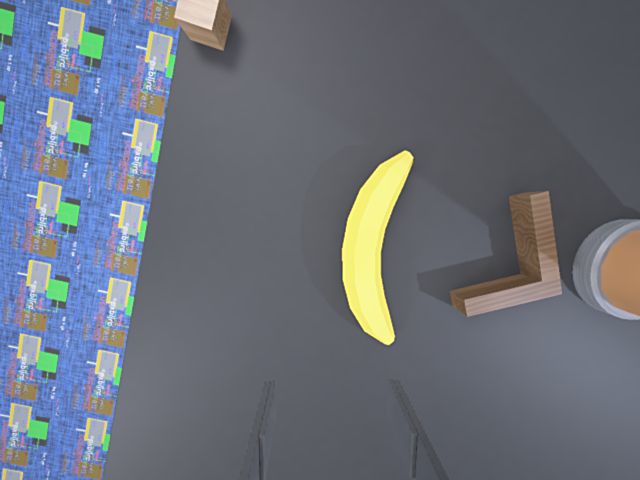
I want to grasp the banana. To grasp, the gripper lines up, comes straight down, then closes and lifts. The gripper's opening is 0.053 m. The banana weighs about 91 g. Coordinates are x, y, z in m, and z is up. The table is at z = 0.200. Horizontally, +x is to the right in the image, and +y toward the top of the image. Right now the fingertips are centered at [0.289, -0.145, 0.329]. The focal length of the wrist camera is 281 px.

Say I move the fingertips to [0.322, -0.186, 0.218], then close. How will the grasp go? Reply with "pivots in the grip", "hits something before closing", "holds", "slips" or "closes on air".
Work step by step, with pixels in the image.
Open fingertips: [331, 355] and [390, 355]
Their height above the table: 0.018 m
Way in: clear.
Between the pads: nothing. They close 0.006 m short of it.
Answer: closes on air

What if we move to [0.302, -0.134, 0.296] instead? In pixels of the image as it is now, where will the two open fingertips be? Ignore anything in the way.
[306, 342] and [396, 342]

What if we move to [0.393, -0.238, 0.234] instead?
[414, 421] and [475, 420]
